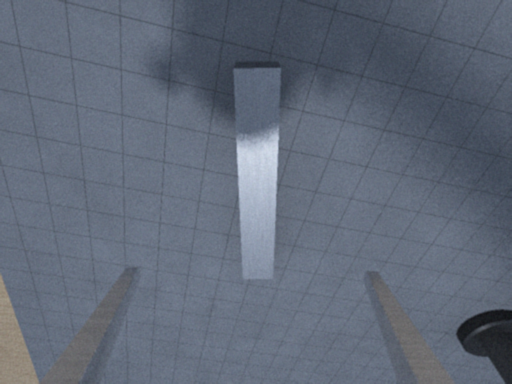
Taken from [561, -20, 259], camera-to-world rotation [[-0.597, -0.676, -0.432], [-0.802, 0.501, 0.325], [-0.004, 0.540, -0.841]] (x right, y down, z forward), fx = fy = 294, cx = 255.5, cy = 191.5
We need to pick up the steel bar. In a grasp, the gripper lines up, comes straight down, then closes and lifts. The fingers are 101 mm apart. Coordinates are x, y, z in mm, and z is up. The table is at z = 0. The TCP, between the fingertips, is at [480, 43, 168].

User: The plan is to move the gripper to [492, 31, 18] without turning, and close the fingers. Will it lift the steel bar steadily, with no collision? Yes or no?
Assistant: No

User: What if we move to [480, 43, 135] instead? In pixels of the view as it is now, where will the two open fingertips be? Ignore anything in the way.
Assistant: [160, 224] and [345, 227]

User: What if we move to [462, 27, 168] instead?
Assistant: [193, 278] and [413, 282]

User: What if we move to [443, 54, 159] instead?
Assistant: [184, 305] and [370, 308]

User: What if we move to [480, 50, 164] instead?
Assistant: [132, 271] and [349, 275]
